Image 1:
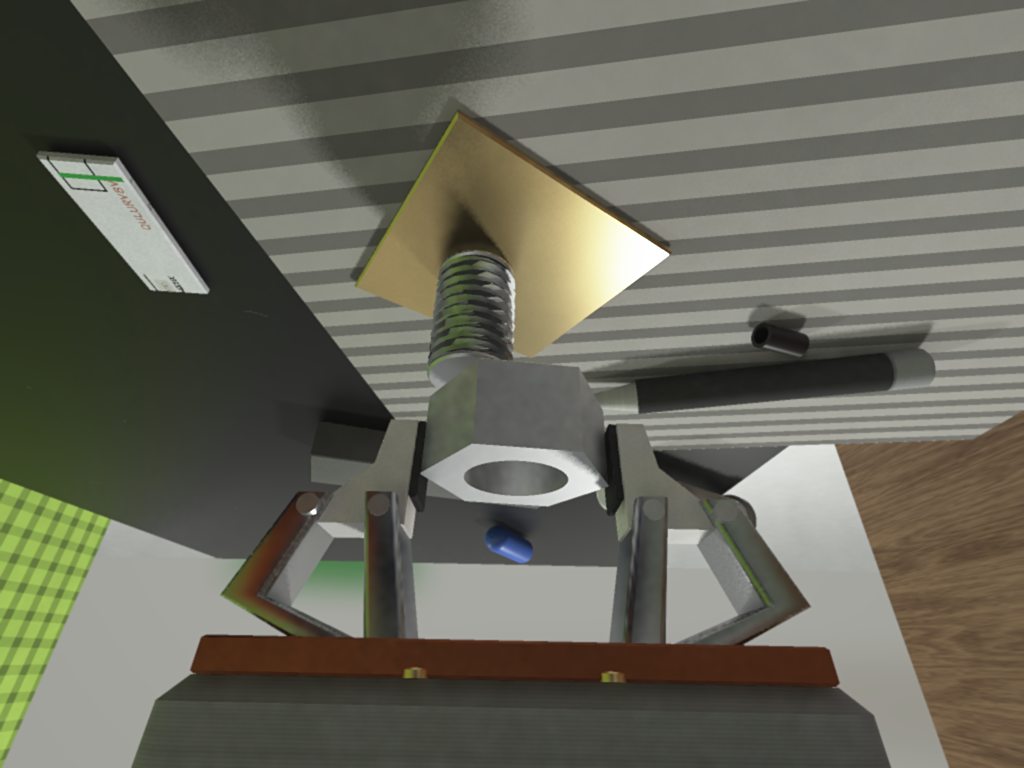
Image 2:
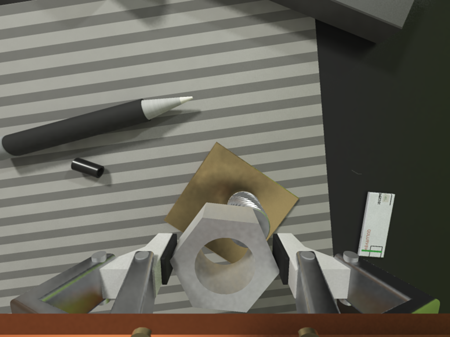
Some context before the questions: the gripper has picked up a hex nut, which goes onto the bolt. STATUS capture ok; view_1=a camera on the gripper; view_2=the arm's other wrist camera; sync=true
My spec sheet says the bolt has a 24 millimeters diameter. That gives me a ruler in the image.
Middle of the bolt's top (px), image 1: [469, 378]
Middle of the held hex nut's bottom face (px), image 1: [517, 402]
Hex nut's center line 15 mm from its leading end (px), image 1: [516, 458]
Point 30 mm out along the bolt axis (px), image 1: [462, 487]
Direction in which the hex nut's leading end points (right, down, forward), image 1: [0.03, -0.86, 0.51]
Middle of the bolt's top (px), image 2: [248, 228]
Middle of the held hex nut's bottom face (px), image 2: [224, 242]
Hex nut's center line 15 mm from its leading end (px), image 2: [224, 258]
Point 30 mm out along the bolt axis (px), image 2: [257, 259]
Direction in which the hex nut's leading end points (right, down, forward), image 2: [-0.01, -0.13, 0.99]
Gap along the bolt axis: 9 mm
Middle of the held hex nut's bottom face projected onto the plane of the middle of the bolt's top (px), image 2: [224, 234]
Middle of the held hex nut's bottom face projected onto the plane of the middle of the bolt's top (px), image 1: [518, 373]
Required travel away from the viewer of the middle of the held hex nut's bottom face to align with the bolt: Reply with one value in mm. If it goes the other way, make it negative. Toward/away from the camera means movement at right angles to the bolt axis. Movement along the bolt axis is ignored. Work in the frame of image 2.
-2
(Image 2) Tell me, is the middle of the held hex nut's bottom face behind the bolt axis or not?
Yes
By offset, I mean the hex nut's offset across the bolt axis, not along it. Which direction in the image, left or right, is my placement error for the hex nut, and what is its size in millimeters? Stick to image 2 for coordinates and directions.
Left, 13 mm
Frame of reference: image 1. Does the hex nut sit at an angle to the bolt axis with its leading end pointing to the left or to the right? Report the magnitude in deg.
0.8° right
